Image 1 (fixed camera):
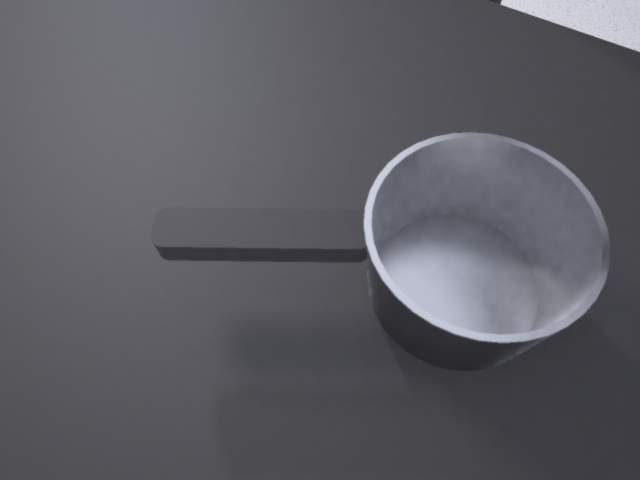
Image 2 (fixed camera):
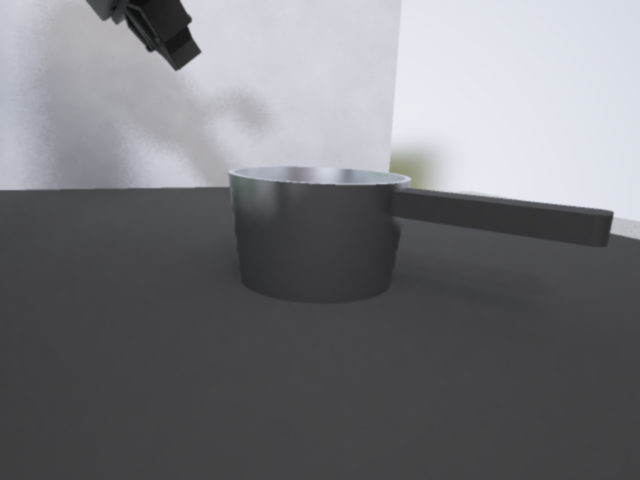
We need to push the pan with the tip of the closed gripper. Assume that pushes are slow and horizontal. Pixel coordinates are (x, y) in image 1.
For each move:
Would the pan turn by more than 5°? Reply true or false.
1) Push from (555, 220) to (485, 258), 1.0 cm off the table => false
